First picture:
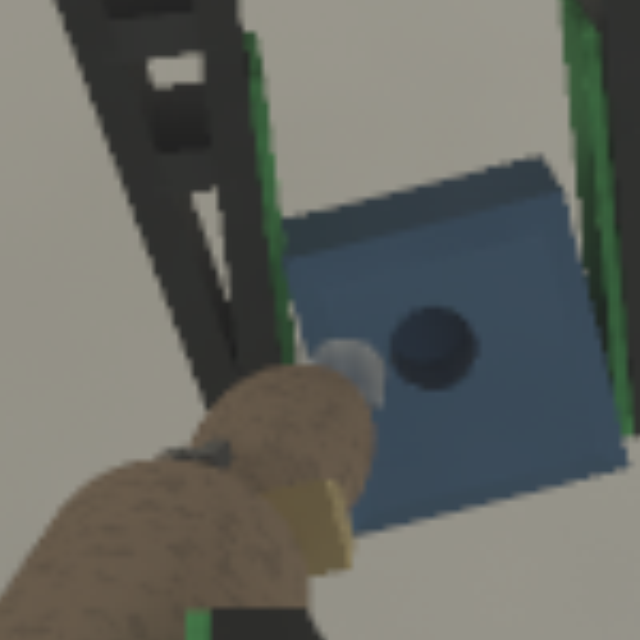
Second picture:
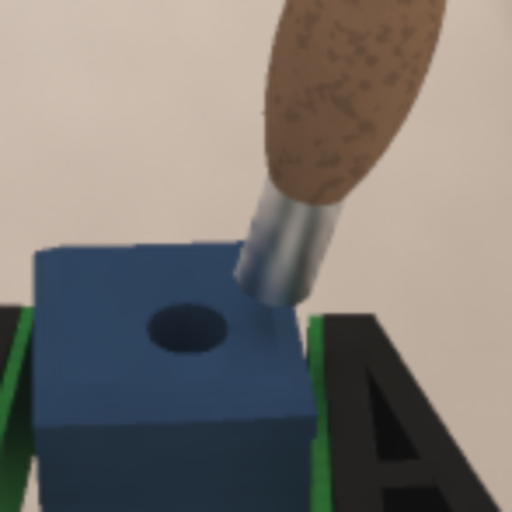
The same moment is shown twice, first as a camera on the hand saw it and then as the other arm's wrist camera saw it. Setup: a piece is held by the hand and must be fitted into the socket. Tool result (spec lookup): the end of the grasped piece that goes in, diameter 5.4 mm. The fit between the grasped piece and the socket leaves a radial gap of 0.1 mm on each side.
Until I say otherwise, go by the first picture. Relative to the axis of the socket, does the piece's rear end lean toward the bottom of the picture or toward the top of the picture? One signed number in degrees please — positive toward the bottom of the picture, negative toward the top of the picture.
-1
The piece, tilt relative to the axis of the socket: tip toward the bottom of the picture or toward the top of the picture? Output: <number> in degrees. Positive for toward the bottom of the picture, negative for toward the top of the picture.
1
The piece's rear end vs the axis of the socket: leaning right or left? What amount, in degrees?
left, 13 deg
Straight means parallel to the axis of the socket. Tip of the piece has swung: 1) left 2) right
2
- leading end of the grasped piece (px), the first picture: x=346, y=378
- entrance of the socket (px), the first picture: x=433, y=349
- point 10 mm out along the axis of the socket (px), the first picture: x=444, y=386
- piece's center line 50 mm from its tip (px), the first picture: x=154, y=611
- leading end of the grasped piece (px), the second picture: x=273, y=282
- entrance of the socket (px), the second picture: x=187, y=326
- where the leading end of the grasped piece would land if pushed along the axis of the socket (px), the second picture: x=271, y=328
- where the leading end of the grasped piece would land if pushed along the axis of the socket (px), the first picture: x=343, y=362
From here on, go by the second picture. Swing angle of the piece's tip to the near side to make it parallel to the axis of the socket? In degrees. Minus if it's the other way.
2
